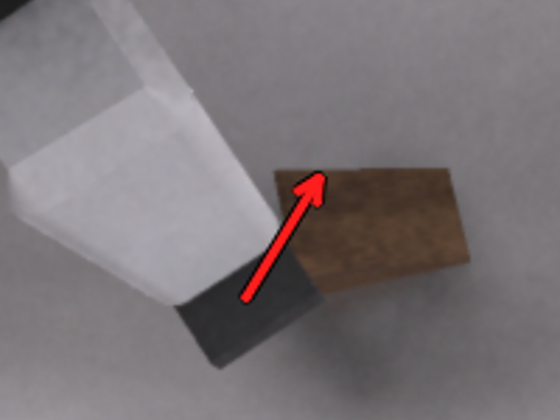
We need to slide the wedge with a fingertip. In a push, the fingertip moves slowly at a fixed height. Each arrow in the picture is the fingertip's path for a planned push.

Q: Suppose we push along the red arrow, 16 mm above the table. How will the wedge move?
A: It slides, and turns clockwise by about 20° (seen from above).
